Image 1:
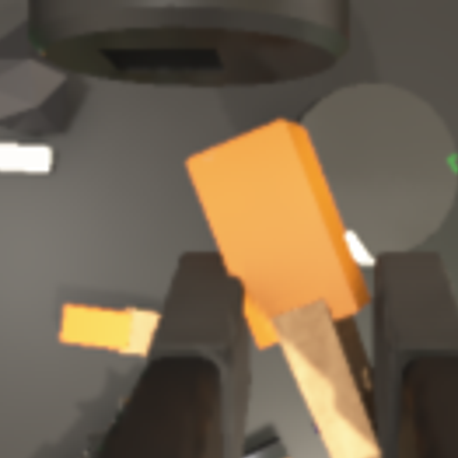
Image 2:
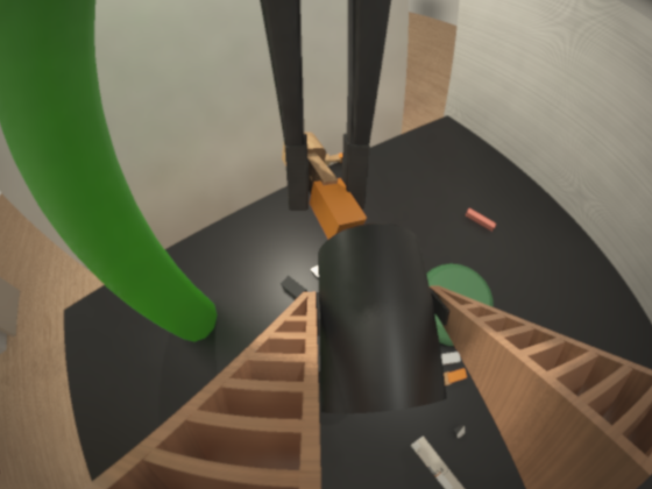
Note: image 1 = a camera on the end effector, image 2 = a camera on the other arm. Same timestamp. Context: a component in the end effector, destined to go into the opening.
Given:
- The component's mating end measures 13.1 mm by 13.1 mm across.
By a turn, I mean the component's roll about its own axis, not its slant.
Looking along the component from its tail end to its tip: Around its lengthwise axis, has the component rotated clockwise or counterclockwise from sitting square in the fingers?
counterclockwise

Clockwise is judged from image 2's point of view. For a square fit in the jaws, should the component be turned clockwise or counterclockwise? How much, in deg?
counterclockwise, 10.9°

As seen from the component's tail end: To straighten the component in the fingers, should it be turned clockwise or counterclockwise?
clockwise
